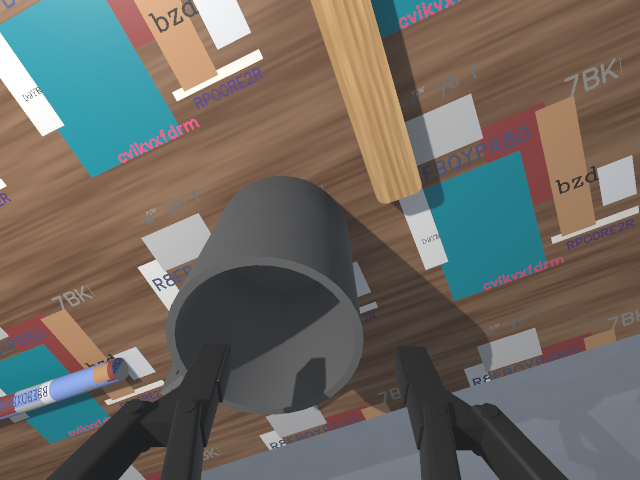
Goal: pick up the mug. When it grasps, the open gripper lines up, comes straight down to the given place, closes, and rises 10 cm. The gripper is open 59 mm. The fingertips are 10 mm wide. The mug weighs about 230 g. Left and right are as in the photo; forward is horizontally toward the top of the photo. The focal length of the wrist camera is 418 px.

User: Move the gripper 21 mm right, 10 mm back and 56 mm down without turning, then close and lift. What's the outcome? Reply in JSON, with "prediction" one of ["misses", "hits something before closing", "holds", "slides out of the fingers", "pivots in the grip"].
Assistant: {"prediction": "holds"}

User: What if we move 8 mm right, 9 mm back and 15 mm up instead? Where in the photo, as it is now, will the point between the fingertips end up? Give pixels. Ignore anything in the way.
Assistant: (335, 405)

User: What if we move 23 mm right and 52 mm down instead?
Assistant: (363, 280)

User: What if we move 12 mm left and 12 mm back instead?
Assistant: (282, 380)

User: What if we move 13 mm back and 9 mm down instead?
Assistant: (314, 365)

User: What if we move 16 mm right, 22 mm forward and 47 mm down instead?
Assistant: (350, 243)

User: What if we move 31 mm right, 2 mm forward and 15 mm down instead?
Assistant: (393, 324)

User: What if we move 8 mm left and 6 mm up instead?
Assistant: (290, 367)

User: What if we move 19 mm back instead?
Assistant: (313, 395)
